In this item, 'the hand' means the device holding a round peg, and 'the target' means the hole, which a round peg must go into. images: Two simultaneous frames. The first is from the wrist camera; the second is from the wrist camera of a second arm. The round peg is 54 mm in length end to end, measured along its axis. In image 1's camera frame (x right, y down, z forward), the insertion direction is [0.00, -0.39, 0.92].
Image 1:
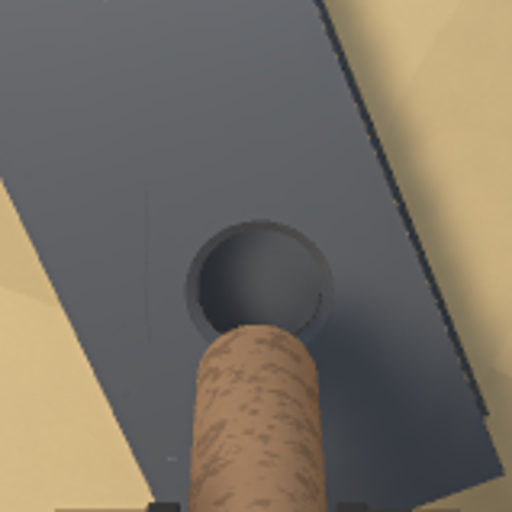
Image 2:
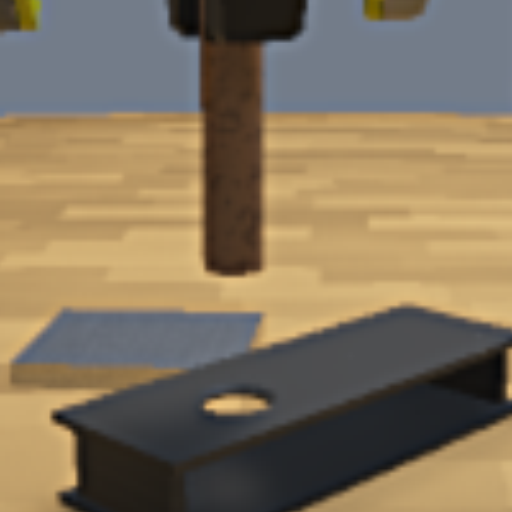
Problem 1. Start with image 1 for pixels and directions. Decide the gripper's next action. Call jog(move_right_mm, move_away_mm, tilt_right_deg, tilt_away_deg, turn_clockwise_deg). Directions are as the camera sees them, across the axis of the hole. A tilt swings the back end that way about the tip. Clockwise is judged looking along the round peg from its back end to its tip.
jog(0.3, 0.2, 0, 0, 0)
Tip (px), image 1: (257, 381)
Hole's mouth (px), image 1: (259, 292)
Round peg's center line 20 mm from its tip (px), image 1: (257, 475)
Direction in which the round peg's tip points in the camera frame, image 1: [0.00, -0.39, 0.92]
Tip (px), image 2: (233, 268)
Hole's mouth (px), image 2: (235, 398)
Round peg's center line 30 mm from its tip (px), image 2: (231, 97)
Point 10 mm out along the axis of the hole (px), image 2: (234, 345)
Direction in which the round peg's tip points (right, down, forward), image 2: [-0.01, 0.95, 0.31]
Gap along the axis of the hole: 0.0240 m
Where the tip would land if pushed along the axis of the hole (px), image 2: (236, 397)
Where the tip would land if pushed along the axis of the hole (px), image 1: (256, 290)
